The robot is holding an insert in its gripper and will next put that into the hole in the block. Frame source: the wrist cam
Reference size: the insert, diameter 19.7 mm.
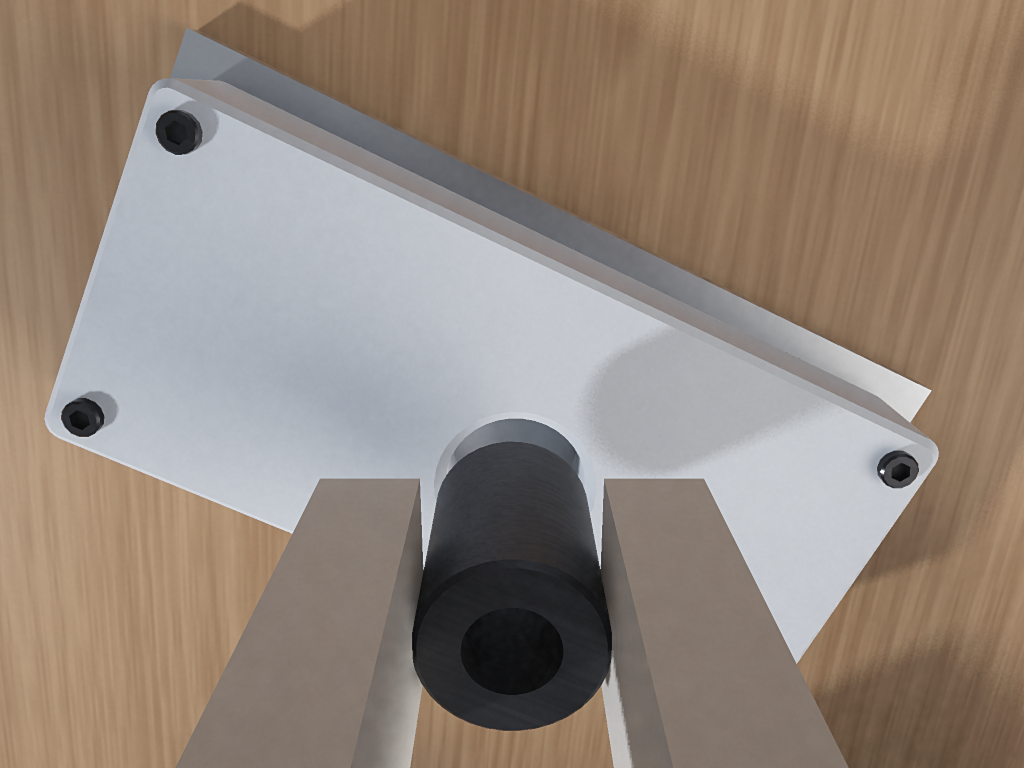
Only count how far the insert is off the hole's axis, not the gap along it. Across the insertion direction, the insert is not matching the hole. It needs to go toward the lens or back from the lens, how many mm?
Back from the lens, 2 mm.
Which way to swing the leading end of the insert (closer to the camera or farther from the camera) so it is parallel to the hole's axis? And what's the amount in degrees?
0 degrees
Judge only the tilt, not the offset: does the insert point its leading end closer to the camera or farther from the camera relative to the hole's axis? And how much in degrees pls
0 degrees
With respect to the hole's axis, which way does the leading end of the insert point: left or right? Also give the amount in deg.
0 degrees
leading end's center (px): [512, 512]
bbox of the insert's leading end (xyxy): [435, 441, 587, 578]
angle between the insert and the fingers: 0 degrees
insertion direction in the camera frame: [0.00, -0.32, 0.95]
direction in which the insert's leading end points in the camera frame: [0.00, -0.32, 0.95]
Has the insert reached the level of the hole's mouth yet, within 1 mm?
no
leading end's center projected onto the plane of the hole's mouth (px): [512, 472]
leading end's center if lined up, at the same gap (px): [515, 528]
